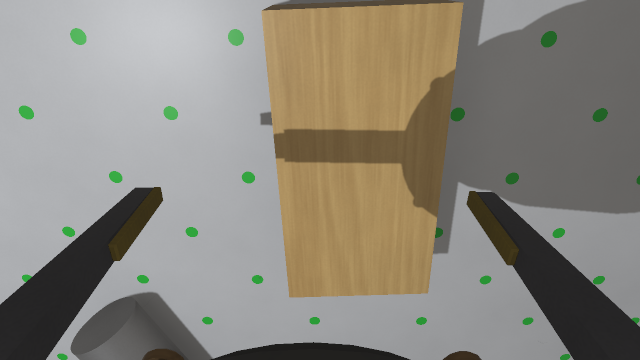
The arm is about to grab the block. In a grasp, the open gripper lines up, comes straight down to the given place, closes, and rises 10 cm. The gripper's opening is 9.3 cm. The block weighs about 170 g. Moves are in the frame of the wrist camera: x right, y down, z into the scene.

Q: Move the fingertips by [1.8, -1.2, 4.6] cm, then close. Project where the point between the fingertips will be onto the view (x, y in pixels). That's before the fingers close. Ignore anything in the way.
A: [358, 161]

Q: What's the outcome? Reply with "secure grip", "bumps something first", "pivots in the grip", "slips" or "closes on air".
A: secure grip

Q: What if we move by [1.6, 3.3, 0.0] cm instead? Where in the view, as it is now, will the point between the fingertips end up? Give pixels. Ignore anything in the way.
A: [366, 303]

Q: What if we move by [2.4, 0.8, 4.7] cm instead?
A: [373, 209]

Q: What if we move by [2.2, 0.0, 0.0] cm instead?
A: [387, 195]

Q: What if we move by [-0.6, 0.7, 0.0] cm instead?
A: [294, 217]
